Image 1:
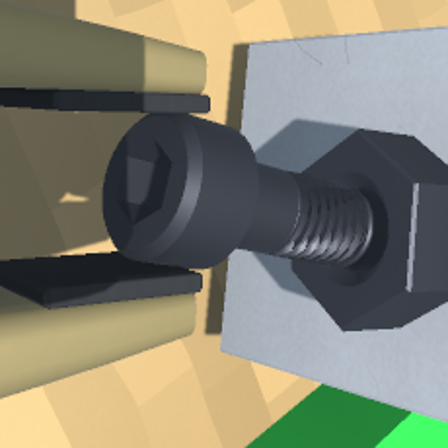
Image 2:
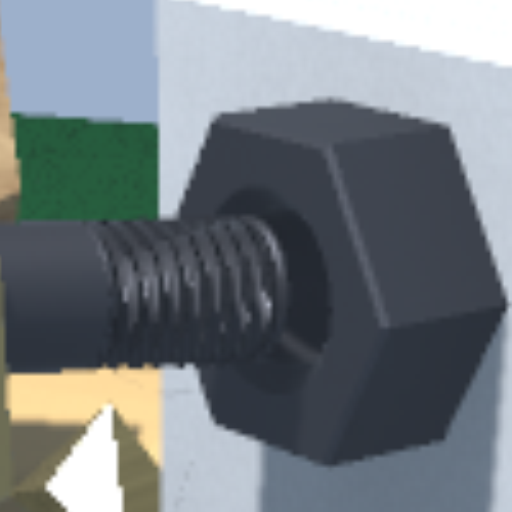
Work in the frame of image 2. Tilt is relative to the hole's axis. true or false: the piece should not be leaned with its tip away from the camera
false
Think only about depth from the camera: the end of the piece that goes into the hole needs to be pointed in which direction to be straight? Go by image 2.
Away from the camera
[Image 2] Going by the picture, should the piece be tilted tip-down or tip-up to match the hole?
tip-up
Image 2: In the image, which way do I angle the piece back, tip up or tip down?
Tip up
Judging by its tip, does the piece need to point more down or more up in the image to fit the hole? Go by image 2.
up
